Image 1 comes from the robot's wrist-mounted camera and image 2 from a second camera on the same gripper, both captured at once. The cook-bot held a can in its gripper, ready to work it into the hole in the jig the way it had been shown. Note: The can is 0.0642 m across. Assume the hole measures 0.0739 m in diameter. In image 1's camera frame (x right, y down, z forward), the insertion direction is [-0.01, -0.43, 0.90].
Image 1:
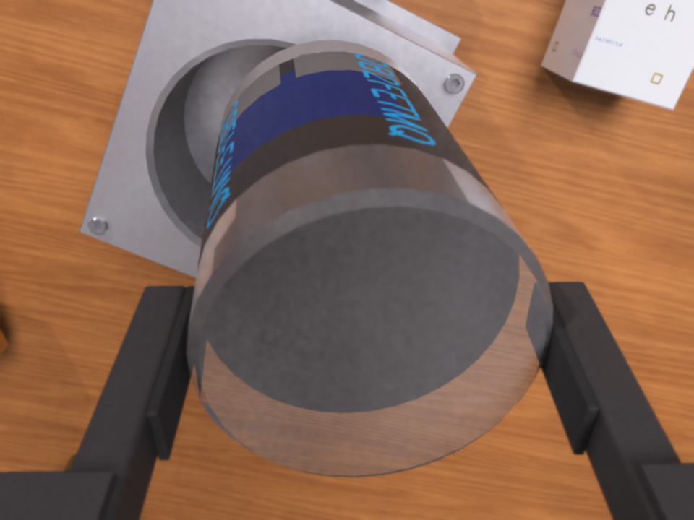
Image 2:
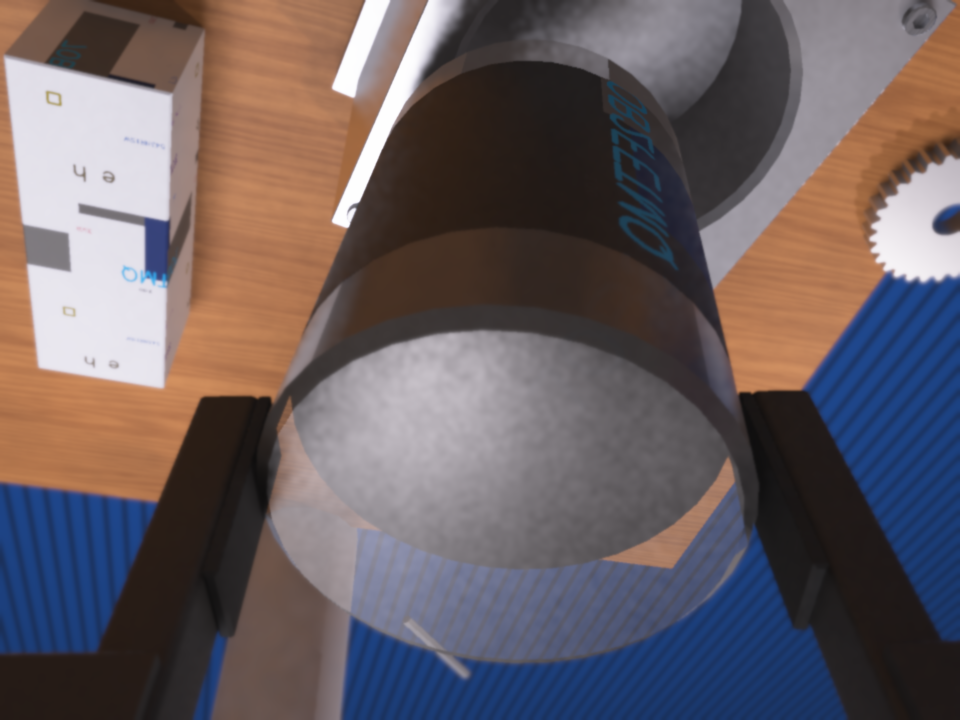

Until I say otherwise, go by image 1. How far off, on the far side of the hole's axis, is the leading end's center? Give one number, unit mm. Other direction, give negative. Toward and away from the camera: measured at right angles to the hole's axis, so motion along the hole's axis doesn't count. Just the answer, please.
-13.8
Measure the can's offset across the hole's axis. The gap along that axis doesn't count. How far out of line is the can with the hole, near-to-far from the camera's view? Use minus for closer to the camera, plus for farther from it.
-13.8 mm
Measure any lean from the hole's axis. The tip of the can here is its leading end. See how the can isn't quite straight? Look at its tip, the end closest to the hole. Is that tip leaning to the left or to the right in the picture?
Left
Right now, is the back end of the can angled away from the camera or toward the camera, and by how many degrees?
Away from the camera, 5.4 degrees
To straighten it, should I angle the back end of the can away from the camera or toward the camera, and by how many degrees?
Toward the camera, 5.4 degrees
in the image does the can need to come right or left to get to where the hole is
left
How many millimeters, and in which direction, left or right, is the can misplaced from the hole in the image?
17.9 mm, right
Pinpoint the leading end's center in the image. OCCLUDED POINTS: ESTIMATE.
(327, 148)
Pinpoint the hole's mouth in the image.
(265, 163)
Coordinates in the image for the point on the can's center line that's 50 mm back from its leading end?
(346, 229)
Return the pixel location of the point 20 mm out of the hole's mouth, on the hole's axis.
(258, 182)
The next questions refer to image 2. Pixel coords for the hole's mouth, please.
(621, 114)
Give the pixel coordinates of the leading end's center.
(530, 188)
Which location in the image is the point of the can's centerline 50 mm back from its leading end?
(518, 319)
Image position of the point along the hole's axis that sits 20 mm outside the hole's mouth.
(634, 163)
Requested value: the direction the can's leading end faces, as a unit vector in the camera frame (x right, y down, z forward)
[0.08, -0.60, 0.79]
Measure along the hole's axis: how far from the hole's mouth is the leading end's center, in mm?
15.0 mm
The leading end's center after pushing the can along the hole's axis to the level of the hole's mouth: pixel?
(526, 151)
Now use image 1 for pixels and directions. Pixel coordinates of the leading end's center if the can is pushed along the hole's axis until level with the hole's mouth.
(328, 135)
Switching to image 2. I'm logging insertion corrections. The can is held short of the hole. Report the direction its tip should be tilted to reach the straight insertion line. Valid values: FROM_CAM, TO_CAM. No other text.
TO_CAM
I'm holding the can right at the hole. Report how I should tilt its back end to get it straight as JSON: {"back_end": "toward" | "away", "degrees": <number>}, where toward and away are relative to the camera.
{"back_end": "away", "degrees": 8.1}
